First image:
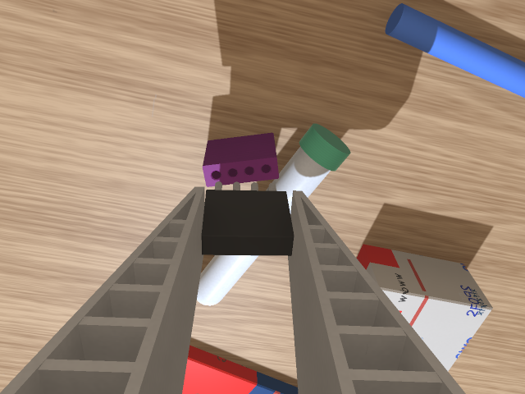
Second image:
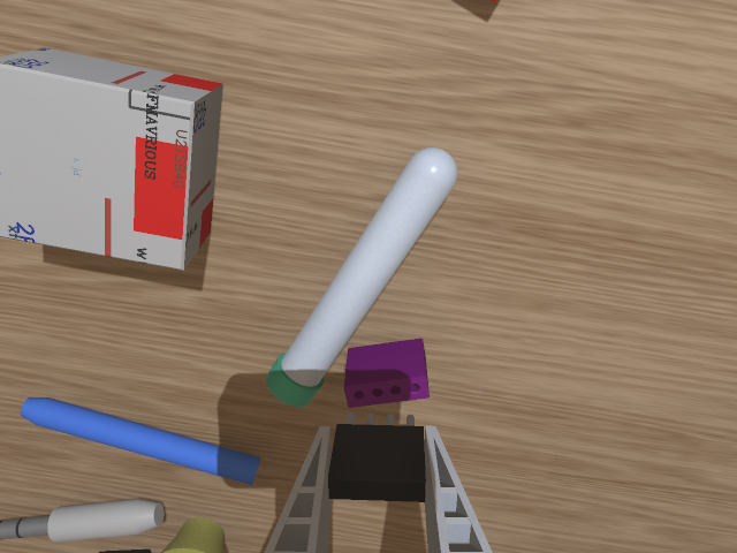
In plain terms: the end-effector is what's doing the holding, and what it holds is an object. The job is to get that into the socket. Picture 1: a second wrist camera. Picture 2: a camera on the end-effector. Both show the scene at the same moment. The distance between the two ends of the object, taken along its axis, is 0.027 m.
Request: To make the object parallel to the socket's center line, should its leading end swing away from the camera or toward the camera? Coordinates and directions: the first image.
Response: away

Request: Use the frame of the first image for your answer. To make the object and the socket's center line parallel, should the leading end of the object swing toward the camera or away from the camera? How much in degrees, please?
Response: away, 3°

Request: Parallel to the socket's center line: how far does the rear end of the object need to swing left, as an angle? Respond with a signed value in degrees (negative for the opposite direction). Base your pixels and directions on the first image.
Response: +1

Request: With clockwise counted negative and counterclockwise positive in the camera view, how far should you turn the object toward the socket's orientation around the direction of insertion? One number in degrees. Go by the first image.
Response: +10°

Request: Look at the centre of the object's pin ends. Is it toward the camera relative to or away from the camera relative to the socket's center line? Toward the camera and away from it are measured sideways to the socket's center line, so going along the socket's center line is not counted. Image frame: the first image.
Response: toward

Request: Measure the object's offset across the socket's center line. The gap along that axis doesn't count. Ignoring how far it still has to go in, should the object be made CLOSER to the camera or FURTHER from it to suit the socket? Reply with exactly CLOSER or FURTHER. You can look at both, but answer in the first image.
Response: FURTHER
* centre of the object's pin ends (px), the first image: (245, 185)
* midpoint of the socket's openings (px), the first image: (241, 172)
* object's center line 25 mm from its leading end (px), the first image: (247, 241)
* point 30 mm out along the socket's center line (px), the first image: (239, 228)
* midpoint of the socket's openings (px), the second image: (386, 392)
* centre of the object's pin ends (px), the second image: (381, 416)
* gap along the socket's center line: 9 mm
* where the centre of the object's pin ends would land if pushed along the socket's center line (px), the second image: (381, 394)
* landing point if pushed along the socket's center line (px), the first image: (245, 170)

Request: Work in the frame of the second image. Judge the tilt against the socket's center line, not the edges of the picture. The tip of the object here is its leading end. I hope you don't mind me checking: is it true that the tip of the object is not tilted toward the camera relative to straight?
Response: Yes

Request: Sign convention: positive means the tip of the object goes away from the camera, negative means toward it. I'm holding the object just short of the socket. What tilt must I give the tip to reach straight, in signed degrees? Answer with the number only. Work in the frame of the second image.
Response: -3
